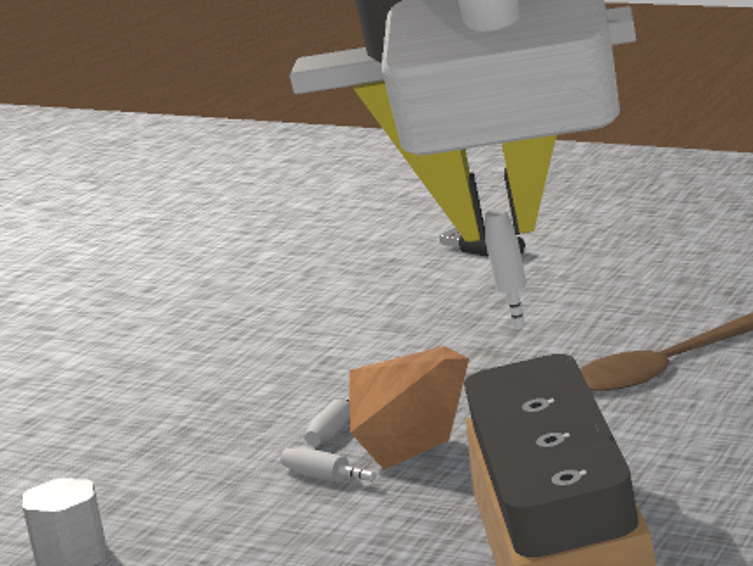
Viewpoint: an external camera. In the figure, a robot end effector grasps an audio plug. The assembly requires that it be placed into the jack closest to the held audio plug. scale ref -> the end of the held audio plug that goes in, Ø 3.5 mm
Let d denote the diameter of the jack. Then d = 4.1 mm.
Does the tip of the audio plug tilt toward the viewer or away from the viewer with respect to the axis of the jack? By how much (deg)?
Away, 3°

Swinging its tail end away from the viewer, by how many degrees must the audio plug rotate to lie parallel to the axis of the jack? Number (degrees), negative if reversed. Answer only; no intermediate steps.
3

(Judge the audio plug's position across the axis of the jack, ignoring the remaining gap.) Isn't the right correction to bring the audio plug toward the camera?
No

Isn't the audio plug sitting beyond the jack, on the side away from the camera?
No

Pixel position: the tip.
(519, 328)

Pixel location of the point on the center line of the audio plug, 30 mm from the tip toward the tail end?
(500, 236)

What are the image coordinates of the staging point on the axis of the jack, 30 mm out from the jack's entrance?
(518, 316)

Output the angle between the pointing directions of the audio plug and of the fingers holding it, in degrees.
1°

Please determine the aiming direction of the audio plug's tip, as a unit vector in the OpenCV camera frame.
[0.15, 0.85, 0.50]

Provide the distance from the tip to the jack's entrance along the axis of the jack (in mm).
27.5 mm

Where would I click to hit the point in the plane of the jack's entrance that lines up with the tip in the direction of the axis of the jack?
(536, 410)

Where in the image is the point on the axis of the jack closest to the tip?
(519, 323)

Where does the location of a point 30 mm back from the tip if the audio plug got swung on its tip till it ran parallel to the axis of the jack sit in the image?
(501, 234)
